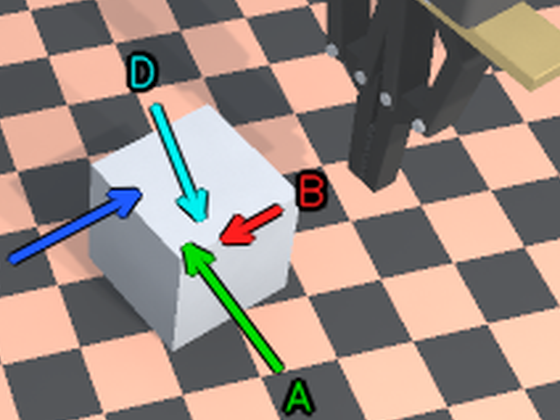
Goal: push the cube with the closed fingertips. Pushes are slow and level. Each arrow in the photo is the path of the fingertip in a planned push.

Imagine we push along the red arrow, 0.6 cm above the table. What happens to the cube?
It slides along with almost no turn.
